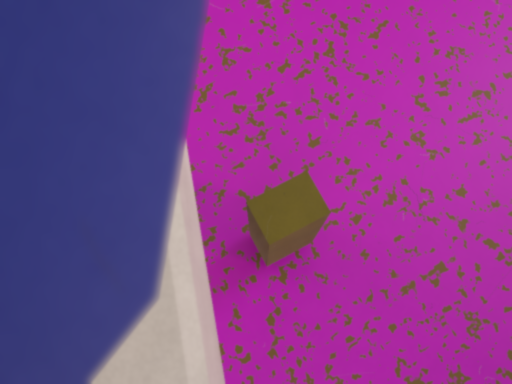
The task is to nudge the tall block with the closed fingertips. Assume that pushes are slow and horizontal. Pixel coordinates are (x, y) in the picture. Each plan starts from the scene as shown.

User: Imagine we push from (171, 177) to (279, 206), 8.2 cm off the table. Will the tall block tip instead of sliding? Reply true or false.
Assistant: true

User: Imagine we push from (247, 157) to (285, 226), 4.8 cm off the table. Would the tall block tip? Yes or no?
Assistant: Yes
